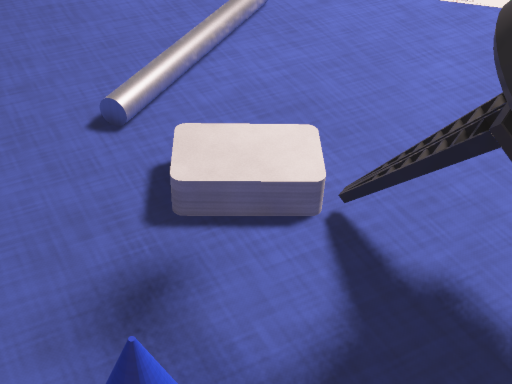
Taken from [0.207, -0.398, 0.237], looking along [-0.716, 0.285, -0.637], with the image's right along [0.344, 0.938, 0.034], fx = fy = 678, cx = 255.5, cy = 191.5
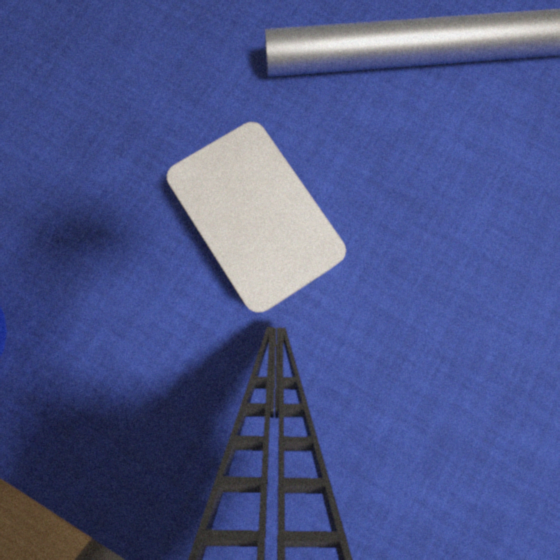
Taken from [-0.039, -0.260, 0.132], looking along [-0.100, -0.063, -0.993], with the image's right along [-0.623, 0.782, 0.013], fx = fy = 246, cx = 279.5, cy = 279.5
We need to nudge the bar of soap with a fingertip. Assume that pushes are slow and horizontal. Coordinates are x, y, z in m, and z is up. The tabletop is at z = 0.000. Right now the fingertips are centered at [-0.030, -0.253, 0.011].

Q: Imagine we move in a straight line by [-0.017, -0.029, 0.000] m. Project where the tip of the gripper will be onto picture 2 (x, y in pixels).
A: [252, 268]

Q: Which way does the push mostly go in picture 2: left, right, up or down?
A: up

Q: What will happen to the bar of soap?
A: It slides, and turns clockwise by about 10° (seen from above).
